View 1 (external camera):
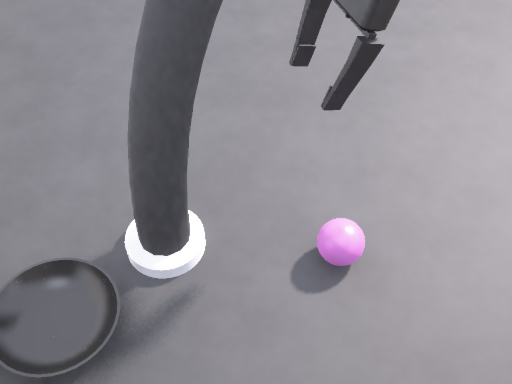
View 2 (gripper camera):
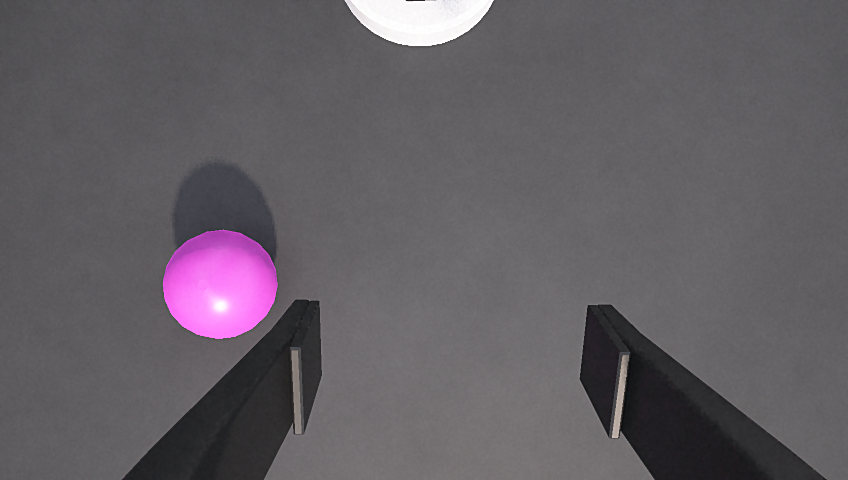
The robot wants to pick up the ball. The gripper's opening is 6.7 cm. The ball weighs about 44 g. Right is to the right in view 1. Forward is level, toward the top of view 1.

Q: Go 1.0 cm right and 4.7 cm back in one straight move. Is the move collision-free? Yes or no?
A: Yes
